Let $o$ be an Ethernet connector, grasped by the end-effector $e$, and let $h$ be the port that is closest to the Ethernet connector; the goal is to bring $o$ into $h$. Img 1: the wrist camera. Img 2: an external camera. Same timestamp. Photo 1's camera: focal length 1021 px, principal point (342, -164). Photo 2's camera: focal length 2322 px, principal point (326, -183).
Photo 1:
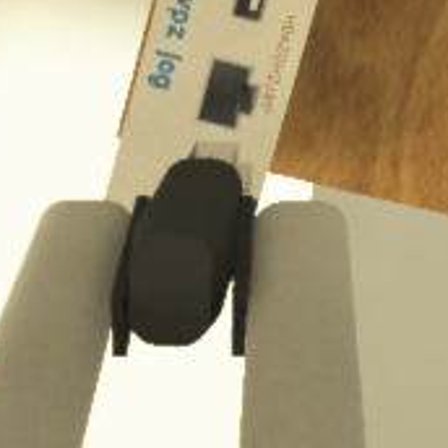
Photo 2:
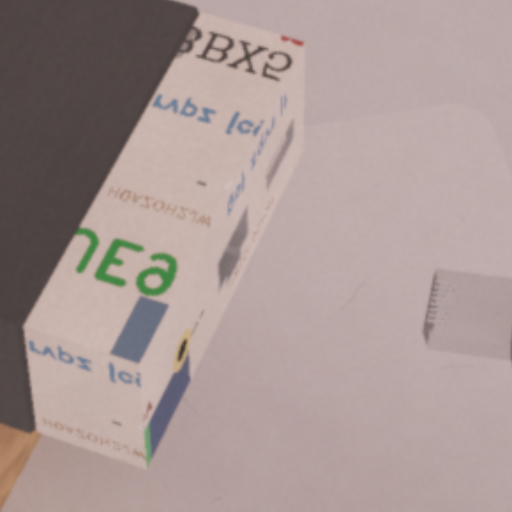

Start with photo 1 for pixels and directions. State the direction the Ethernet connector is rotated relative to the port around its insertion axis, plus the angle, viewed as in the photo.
counterclockwise, 14°
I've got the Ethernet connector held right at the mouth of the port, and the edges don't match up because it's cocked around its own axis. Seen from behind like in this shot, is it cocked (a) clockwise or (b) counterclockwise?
b
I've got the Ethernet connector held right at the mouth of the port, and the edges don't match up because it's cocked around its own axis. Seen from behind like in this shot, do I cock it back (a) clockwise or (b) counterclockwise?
a
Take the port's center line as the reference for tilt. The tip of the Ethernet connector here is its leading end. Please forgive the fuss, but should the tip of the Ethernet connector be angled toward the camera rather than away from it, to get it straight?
Yes
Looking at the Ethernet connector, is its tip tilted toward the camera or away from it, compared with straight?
away
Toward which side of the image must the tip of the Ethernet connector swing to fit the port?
Left
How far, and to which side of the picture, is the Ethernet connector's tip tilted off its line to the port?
6° to the right
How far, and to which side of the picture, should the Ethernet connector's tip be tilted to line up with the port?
6° to the left
